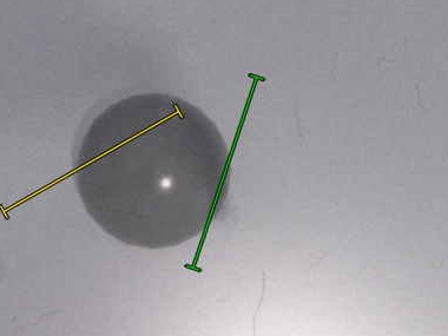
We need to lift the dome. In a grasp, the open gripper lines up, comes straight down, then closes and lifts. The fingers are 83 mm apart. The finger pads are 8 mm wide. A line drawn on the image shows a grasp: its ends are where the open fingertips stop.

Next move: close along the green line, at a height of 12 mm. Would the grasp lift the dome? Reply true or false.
false
